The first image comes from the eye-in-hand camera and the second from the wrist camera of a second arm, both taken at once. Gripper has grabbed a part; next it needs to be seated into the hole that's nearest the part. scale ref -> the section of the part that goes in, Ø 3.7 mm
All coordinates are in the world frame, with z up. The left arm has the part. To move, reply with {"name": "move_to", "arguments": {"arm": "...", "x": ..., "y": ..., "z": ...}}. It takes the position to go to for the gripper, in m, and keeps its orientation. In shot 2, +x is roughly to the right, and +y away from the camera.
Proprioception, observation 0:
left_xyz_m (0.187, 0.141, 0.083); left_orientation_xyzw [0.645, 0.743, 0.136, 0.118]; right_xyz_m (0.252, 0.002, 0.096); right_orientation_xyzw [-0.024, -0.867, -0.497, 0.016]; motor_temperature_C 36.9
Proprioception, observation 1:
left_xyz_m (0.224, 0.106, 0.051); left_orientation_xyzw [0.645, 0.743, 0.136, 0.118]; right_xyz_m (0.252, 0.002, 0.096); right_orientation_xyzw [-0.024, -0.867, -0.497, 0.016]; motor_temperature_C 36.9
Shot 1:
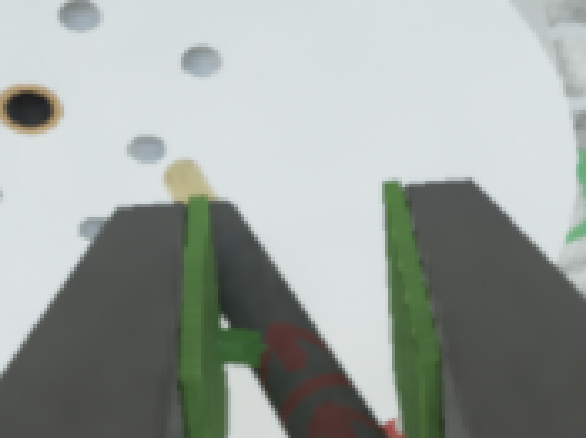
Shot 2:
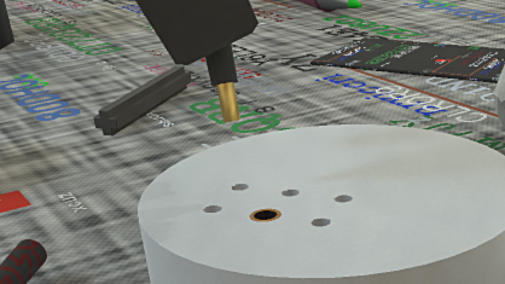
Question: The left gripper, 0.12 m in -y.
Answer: {"name": "move_to", "arguments": {"arm": "left", "x": 0.224, "y": -0.014, "z": 0.051}}

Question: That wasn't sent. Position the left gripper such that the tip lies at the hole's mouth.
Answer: {"name": "move_to", "arguments": {"arm": "left", "x": 0.224, "y": 0.108, "z": 0.035}}
